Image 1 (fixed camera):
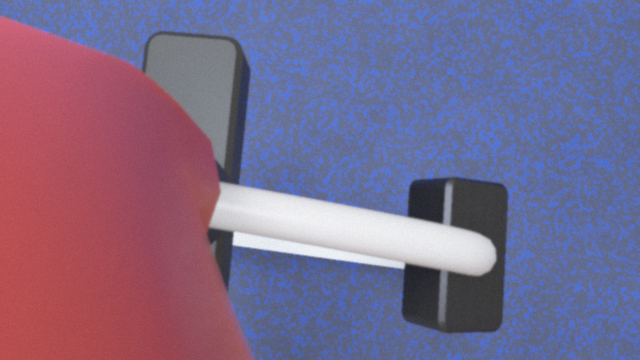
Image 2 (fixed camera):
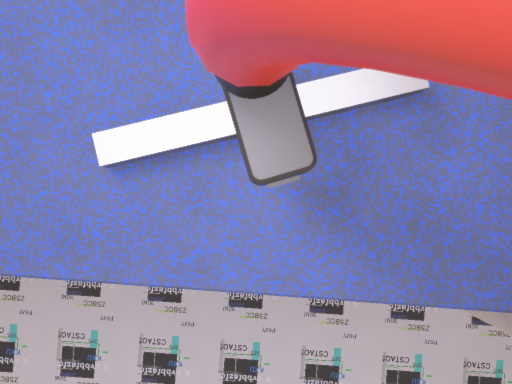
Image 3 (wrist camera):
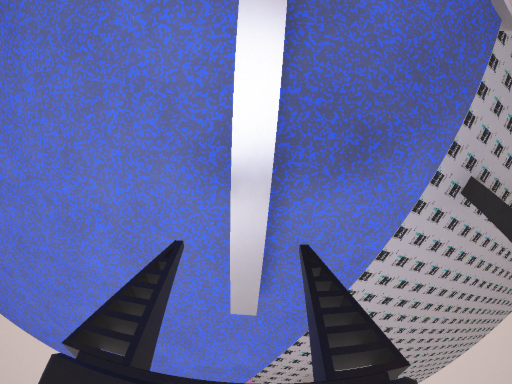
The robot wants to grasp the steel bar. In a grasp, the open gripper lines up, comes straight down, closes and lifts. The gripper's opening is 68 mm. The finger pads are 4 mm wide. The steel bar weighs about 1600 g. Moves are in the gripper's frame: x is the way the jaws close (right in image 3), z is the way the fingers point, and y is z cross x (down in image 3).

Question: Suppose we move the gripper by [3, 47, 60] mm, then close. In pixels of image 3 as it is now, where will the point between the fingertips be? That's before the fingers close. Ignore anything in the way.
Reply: [250, 241]

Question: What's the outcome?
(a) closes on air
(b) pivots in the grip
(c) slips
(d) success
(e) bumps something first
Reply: b

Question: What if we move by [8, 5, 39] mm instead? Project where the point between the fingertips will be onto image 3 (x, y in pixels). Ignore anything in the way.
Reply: [255, 216]

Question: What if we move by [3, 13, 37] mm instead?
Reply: [248, 225]

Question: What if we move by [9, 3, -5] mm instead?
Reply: [255, 256]

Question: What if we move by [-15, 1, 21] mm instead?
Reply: [219, 226]
